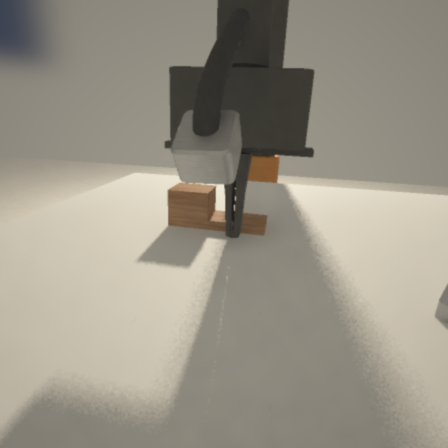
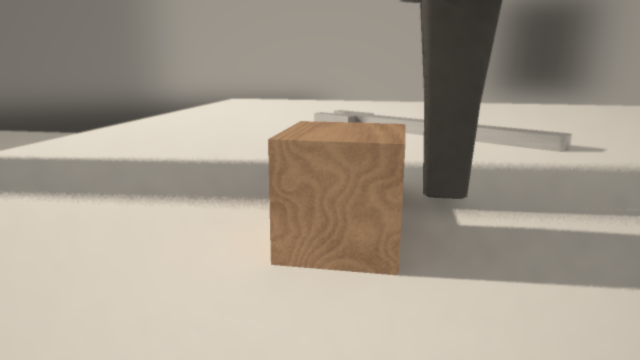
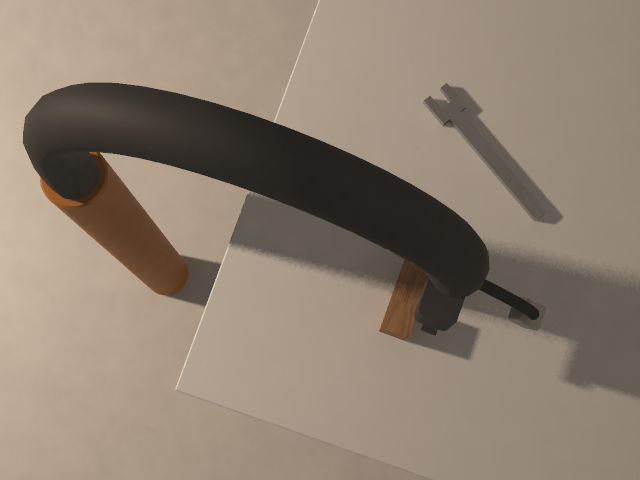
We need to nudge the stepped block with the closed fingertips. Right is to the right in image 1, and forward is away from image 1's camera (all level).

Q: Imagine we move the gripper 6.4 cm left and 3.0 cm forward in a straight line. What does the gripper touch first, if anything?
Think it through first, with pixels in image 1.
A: Path of the gripper's tip: (233, 234) to (168, 221)
Height above the table: 0.4 cm to 0.4 cm
After 3.2 cm, a finger hits the stepped block at (199, 192).
Answer: The stepped block
